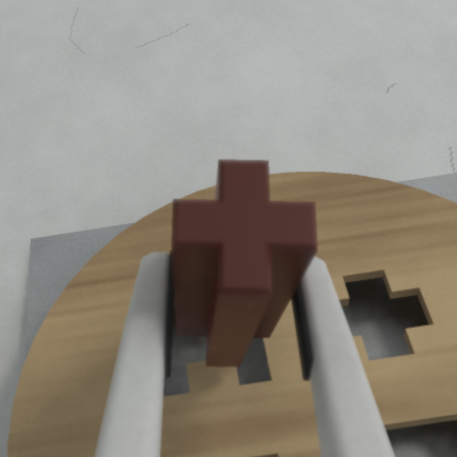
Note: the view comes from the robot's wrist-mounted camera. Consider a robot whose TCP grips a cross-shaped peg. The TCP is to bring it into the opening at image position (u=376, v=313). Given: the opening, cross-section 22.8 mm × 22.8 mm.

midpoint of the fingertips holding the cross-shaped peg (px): x=232, y=262
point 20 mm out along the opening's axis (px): x=387, y=261
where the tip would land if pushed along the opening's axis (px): x=225, y=340
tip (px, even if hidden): x=222, y=321
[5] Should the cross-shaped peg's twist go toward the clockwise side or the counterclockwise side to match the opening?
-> counterclockwise
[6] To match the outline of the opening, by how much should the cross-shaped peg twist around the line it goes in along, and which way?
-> Anticlockwise, 9°.
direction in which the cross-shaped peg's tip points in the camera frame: [0.01, 0.36, 0.93]
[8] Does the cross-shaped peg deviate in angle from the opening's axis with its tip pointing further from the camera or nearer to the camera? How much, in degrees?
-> further, 17°
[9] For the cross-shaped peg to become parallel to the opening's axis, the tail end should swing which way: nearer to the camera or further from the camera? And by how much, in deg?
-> further, 17°
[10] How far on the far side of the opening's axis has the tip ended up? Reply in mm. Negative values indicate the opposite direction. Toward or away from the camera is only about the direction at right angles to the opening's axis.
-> -10.1
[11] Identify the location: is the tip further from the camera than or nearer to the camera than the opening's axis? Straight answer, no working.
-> nearer
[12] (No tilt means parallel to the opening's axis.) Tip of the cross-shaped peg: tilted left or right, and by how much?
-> Left by 8°
